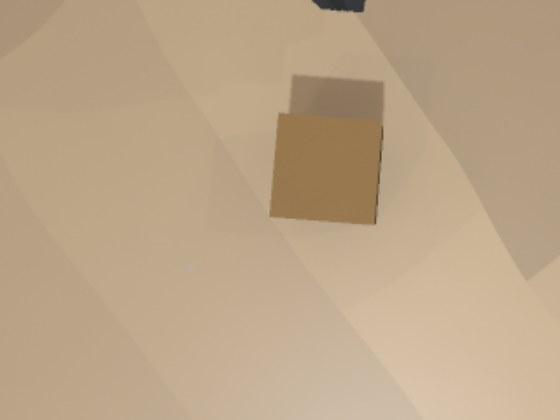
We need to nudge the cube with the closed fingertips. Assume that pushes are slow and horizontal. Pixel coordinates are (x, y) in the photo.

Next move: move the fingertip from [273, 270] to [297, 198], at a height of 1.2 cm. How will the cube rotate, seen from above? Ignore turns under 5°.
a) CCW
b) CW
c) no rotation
b
